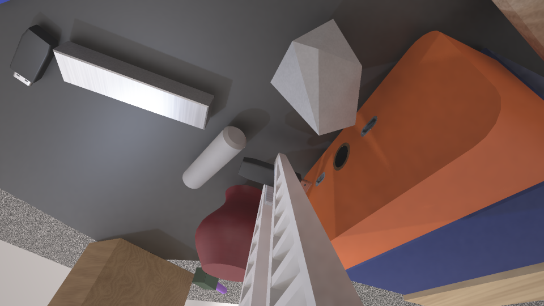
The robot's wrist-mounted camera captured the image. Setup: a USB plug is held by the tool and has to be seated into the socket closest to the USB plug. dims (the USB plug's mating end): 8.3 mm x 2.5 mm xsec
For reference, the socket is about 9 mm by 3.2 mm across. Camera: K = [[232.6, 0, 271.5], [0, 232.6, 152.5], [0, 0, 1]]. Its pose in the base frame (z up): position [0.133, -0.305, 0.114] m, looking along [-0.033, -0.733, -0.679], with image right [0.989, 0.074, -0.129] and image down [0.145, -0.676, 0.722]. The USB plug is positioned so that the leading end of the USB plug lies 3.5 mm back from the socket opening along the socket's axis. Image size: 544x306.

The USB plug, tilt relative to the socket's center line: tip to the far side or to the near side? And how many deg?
0.0°
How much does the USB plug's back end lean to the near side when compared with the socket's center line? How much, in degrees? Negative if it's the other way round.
0.0
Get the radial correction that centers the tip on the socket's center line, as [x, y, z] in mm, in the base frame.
[1.9, 6.6, -2.7]
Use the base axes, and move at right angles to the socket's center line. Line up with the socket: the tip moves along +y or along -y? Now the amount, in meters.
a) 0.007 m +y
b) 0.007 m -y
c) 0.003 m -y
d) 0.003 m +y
a
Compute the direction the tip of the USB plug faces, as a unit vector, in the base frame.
[0.96, -0.27, 0.00]
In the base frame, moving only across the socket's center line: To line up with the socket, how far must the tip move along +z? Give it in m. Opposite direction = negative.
-0.003
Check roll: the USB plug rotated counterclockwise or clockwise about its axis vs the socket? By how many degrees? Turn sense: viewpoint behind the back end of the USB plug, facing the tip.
Hard to tell from this view: probably between 9.0° counterclockwise and 41.0° counterclockwise. I'd look again from closer, or from another side.
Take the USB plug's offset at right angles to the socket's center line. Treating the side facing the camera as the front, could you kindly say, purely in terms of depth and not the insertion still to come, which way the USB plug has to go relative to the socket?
Toward the front
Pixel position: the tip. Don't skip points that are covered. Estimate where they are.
[308, 187]
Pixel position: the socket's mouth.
[320, 179]
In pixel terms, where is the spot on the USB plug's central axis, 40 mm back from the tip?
[241, 165]
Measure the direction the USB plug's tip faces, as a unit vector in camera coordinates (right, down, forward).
[0.93, 0.32, 0.17]
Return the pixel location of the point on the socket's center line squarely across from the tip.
[314, 177]
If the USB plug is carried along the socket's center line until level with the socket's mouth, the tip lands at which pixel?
[314, 189]
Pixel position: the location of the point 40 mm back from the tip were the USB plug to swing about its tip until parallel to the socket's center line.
[241, 165]
